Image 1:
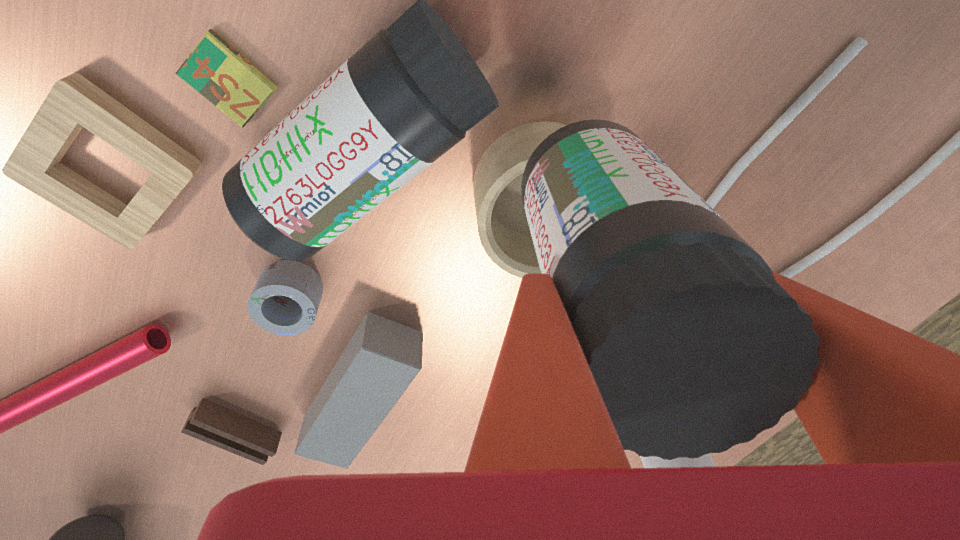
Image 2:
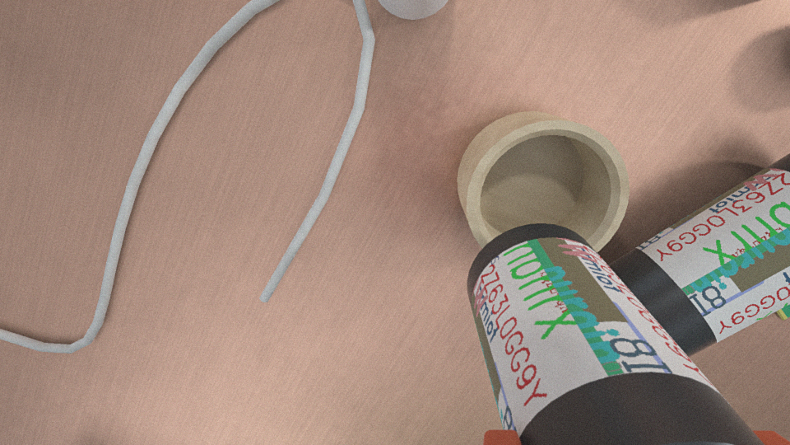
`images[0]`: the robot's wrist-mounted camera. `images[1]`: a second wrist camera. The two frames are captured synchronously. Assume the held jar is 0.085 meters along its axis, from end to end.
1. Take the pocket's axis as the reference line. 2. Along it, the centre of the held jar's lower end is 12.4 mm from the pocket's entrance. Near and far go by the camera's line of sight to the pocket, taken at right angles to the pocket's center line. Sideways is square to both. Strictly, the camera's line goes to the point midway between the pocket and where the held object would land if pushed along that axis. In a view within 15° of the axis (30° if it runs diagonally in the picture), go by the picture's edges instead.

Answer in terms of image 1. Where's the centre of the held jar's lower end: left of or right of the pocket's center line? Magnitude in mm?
Right, 14.6 mm
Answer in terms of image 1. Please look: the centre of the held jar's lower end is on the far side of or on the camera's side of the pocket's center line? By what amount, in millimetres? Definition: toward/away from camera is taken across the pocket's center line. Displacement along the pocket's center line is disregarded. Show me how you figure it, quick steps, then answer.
Image 1: leading end at [585, 183], pocket at [551, 222]
Image 2: leading end at [530, 278], pocket at [546, 201]
Let g be the gap along the axis, d the offset away from image 1's camera, and s the offset to the right in image 1
s ≈ 14.6 mm
In image 1 it looks -7.7 mm out along the axis: 0.54 g + 0.84 d - 0.06 s = -7.7
In image 2 it looks 13.7 mm out along the axis: 0.41 g - 0.85 d - 0.34 s = 13.7
Solving: g = 12.3 mm, d = -16.0 mm
Final answer: Camera's side, 16.0 mm
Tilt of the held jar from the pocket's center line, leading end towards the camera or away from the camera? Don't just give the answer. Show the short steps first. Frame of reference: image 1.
Leading end at [585, 183]
50 mm back along its center line: [633, 267]
If it were straight, that would be at [637, 284]
The difference has a component of 16.4 px towards the camera
At about 3.43 px/mm, that's 16.4 / 3.43 = 4.8 mm
Its back end leans asin(4.8 / 50) = 6° that way, so its leading end points away from the camera
Final answer: Away
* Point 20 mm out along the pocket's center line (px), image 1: [562, 255]
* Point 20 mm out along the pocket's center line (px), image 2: [568, 223]
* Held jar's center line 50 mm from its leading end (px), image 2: [601, 414]
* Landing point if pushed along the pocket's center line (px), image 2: [520, 261]
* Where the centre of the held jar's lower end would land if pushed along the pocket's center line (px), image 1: [576, 165]
